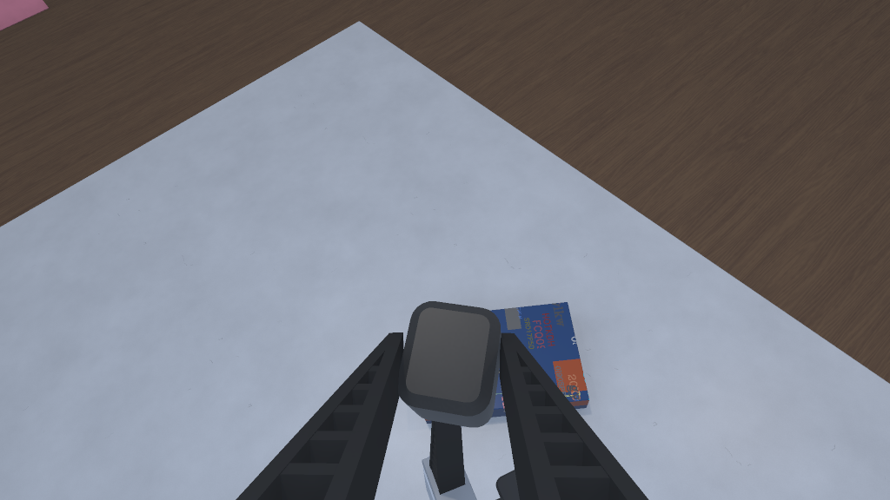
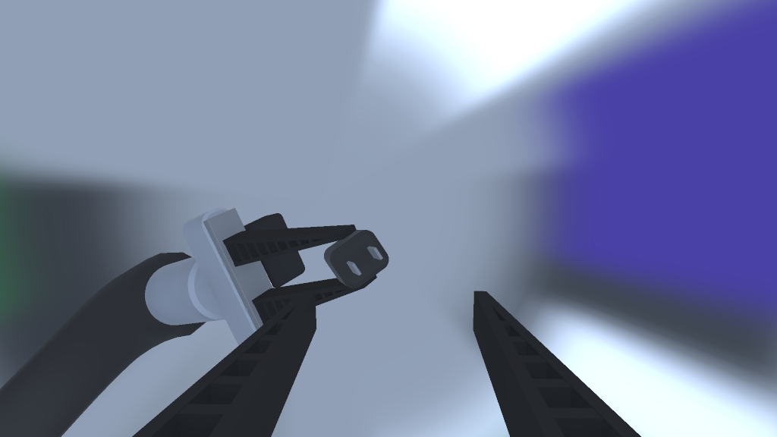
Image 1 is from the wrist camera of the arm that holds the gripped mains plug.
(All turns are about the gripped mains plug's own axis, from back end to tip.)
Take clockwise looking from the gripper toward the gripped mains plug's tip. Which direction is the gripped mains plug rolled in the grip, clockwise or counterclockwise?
clockwise
